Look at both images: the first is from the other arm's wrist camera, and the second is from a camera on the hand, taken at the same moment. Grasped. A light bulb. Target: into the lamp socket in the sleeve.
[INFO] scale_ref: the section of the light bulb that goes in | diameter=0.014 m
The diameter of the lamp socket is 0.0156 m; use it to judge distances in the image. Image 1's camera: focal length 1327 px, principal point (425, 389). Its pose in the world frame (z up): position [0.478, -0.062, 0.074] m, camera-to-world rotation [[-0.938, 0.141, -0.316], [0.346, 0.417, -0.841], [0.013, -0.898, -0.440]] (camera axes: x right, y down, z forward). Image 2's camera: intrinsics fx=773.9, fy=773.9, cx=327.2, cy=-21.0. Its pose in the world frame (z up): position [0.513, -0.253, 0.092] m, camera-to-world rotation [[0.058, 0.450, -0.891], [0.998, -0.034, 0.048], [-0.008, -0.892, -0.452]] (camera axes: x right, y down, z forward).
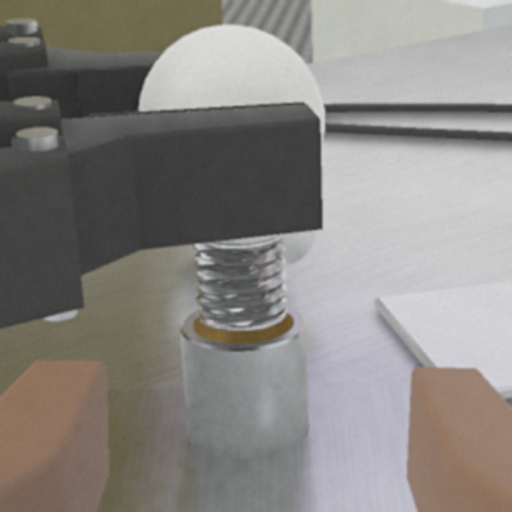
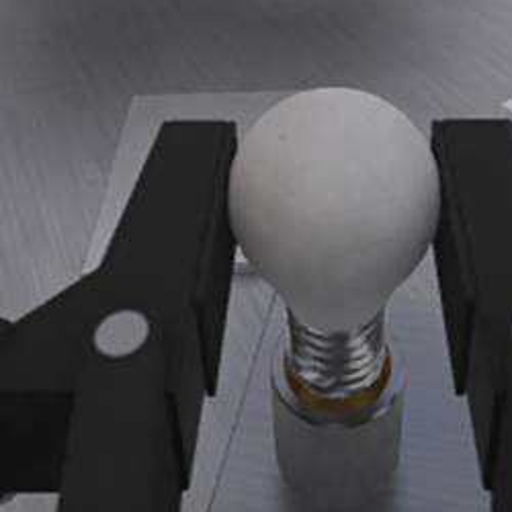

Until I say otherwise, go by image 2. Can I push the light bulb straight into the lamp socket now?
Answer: Yes. It's lined up and straight, so push it straight in.
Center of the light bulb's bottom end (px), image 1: (242, 315)
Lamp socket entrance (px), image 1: (243, 323)
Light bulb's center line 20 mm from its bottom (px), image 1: (236, 189)
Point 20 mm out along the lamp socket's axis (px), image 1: (237, 198)
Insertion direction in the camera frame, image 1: [-0.01, 0.90, 0.44]
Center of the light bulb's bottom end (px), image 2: (336, 356)
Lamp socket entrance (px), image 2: (337, 361)
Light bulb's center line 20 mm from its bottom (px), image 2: (335, 253)
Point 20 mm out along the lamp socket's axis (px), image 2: (336, 260)
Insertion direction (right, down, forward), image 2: [0.01, 0.89, 0.45]
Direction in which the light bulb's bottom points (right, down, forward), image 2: [0.02, 0.89, 0.45]
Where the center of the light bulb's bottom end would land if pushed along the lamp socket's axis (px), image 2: (336, 362)
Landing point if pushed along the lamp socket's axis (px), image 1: (243, 323)
